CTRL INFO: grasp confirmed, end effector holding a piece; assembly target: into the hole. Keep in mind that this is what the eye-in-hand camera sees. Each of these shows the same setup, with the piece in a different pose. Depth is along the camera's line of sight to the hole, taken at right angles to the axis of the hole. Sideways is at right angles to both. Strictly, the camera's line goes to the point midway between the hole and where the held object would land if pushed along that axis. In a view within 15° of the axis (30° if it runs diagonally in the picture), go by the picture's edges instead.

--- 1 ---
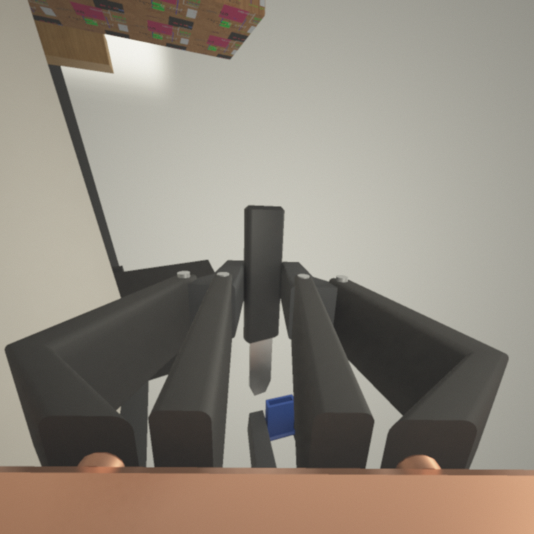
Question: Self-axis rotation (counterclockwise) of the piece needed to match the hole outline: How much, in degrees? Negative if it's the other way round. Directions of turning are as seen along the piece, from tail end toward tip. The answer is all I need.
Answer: -10

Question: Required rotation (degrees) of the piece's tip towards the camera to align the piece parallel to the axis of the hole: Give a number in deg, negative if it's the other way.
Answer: 0

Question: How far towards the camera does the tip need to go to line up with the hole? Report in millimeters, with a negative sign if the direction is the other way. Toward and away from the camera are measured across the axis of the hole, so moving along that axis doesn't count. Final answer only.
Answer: -5

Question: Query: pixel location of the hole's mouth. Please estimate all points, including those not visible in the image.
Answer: (280, 400)

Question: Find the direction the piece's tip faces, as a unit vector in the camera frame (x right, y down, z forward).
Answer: [-0.03, 0.97, 0.25]

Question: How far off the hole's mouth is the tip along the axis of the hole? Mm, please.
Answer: 10 mm

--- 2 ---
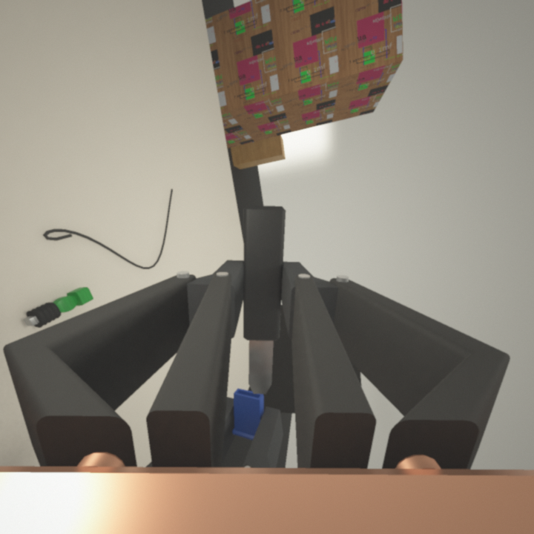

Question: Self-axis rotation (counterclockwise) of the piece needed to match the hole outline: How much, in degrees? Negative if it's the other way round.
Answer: -23

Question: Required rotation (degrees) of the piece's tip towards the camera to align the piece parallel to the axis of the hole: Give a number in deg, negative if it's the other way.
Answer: 12

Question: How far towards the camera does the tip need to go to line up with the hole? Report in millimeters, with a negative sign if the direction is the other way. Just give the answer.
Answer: -5

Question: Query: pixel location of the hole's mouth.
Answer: (248, 393)

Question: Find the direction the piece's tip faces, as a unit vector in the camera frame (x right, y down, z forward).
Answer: [-0.03, 0.97, 0.25]

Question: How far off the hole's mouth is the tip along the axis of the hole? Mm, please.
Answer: 3 mm

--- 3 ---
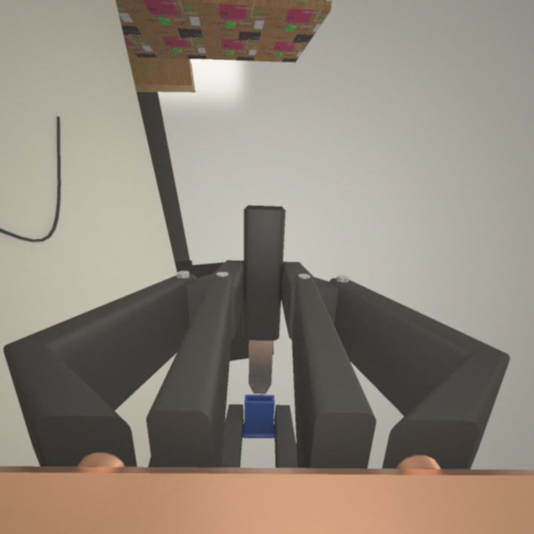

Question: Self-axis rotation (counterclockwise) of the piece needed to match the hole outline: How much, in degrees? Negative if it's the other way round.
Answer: 0

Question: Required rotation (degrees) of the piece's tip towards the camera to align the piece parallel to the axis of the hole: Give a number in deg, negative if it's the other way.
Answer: 0

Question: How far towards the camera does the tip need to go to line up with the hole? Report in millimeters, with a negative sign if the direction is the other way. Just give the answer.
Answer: 0

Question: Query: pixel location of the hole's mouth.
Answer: (259, 398)

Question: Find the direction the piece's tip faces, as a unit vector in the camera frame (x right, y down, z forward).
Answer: [-0.03, 0.97, 0.25]

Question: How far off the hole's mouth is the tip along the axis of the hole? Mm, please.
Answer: 4 mm

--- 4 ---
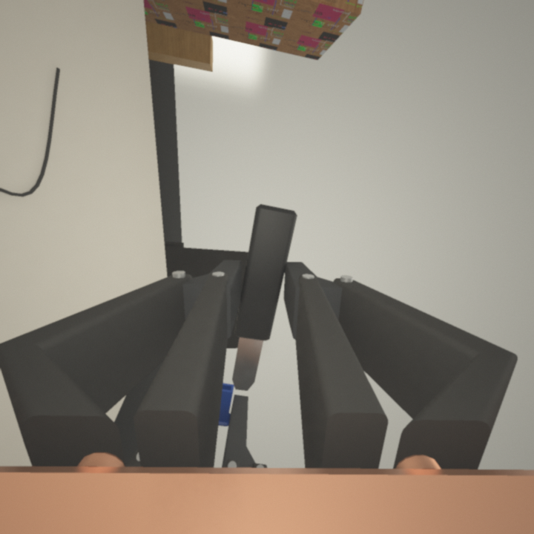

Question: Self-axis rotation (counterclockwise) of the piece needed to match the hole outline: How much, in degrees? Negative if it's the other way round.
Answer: -2

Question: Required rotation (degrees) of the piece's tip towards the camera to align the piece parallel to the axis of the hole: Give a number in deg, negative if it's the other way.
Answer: 0

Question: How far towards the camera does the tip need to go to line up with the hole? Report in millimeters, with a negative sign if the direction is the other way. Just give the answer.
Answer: -1

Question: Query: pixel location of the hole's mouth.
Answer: (218, 386)

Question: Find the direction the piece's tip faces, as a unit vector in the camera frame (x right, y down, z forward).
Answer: [-0.19, 0.95, 0.27]

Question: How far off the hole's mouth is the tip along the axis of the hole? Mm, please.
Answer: 1 mm

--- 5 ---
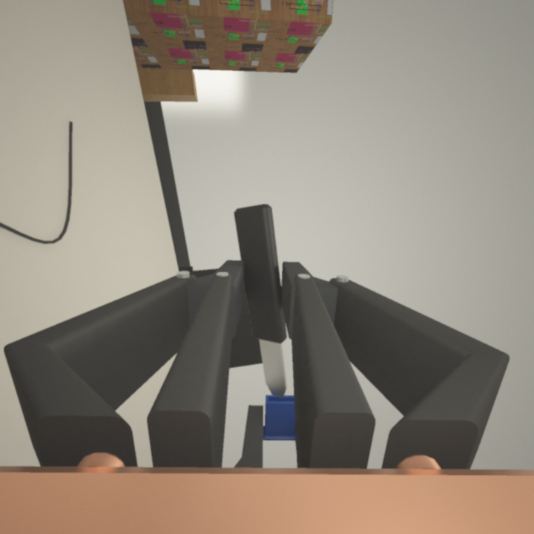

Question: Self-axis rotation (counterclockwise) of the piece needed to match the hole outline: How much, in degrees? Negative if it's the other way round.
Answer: 32

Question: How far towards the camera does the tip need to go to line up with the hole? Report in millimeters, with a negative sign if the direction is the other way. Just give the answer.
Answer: 0

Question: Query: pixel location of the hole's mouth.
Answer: (280, 399)

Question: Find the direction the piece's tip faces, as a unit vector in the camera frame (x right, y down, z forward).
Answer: [0.13, 0.97, 0.21]

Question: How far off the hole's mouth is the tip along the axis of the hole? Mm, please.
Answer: 3 mm

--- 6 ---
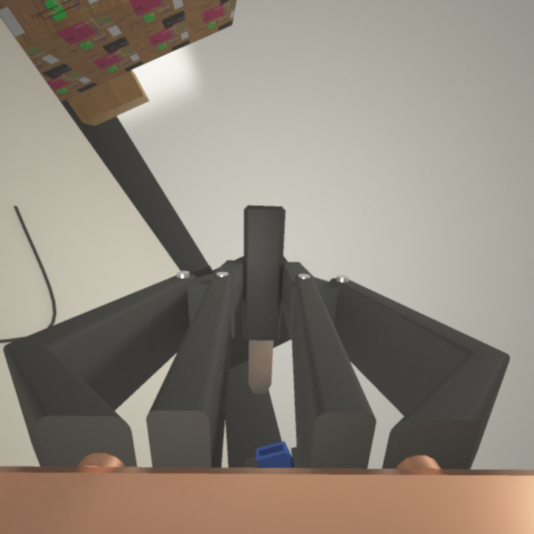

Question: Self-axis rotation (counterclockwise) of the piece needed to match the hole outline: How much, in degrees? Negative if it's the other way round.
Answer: 0

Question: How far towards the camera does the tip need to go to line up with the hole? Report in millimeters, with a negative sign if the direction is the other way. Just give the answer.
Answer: 12

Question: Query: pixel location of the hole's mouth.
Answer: (270, 450)

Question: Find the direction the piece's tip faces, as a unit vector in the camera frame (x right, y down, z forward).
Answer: [-0.03, 0.97, 0.25]

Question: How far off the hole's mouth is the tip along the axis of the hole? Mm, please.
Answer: 31 mm

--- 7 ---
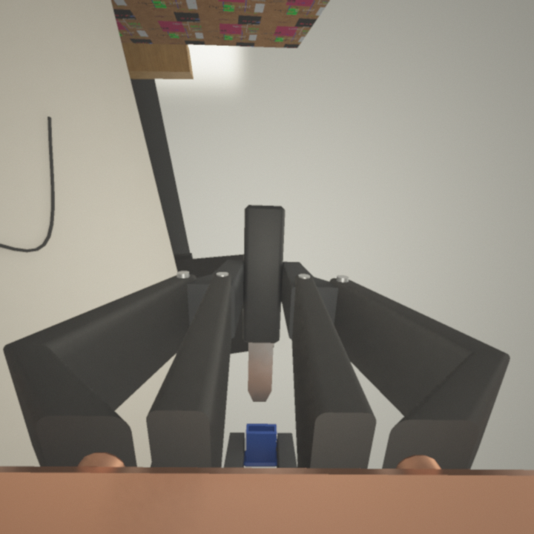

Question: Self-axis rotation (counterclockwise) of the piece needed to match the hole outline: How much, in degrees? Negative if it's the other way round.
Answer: 0

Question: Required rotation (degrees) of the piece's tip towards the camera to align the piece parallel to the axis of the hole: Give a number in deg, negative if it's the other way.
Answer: -7

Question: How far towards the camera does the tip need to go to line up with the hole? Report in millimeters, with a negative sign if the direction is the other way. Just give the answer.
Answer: 2

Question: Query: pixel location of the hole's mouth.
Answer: (261, 428)

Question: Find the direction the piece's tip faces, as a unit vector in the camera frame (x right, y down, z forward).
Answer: [-0.03, 0.99, 0.16]

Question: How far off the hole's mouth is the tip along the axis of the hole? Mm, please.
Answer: 20 mm
